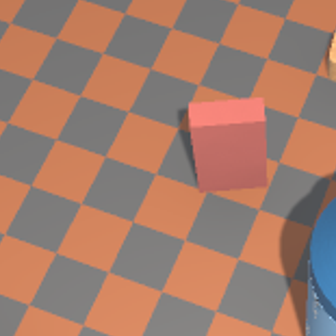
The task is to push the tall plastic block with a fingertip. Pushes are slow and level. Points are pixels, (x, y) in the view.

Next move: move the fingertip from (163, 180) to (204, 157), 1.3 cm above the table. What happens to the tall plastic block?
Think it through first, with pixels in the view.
In the view, it goes mostly right.
The center of mass is at (229, 147). Projected to the push's height, it's at (231, 166).
The push's line passes above the center of mass.
Pushing right, above the center of mass, turns it clockwise.
Answer: It slides, and turns clockwise by about 10° (seen from above).
